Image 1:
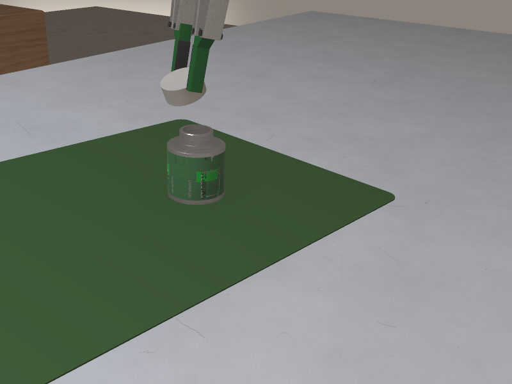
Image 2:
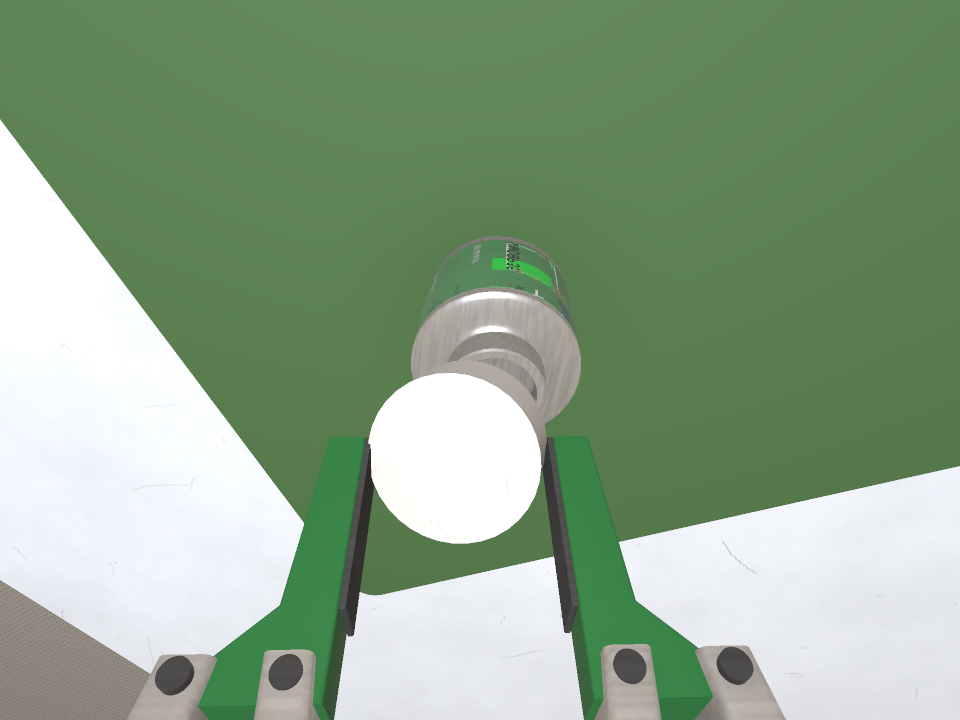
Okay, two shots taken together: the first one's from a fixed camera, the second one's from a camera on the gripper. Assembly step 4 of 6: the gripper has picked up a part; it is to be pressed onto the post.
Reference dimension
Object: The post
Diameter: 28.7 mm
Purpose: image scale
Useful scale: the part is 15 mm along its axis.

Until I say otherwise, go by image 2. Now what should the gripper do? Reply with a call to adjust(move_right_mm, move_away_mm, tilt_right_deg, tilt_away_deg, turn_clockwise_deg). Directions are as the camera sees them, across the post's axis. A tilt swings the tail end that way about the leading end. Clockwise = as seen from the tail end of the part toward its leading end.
adjust(5.7, 10.6, 9, 21, 0)
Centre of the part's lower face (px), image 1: (186, 94)
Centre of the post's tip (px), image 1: (196, 129)
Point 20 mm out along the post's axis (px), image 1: (196, 106)
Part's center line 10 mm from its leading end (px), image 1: (182, 83)
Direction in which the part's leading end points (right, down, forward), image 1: [0.22, 0.74, 0.64]
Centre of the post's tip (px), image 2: (494, 394)
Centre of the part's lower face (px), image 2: (467, 437)
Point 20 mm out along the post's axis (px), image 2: (492, 440)
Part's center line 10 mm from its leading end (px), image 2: (457, 452)
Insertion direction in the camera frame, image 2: [0.05, -0.51, 0.86]
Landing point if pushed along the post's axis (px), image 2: (475, 360)
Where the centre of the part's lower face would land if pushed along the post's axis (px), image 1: (186, 132)
